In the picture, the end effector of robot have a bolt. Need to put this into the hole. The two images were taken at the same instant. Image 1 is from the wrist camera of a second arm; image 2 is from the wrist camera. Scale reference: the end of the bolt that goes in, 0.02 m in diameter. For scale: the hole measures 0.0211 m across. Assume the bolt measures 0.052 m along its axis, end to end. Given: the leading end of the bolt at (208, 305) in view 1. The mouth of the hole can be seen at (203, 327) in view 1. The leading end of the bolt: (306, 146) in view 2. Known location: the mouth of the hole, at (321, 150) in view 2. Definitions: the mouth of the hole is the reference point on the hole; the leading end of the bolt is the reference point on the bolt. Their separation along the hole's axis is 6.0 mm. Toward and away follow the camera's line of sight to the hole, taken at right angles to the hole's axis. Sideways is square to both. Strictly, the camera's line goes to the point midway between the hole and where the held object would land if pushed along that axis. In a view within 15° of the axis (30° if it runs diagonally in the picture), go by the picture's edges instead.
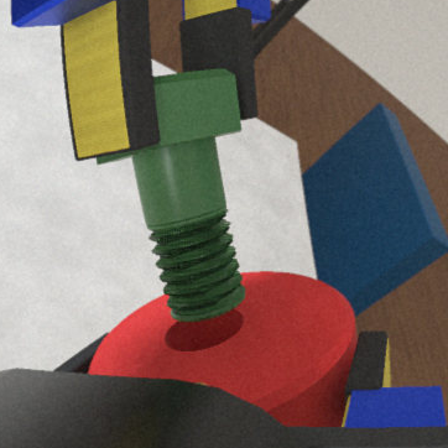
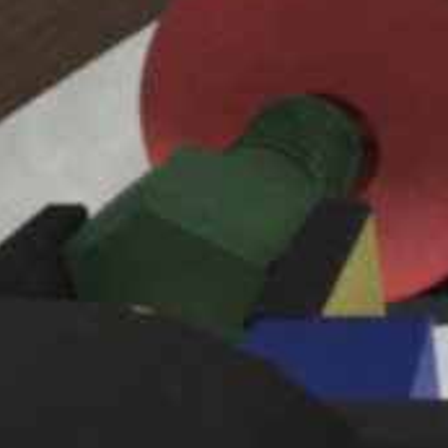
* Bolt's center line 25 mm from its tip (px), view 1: (183, 203)
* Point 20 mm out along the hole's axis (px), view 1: (183, 252)
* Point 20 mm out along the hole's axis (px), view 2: (290, 196)
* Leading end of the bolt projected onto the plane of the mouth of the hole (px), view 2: (315, 134)
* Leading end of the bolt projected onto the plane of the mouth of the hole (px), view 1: (214, 327)

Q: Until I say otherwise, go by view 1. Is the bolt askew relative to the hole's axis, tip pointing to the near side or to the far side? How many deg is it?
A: 5 deg to the near side

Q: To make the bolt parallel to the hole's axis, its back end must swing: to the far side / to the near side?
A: Near side
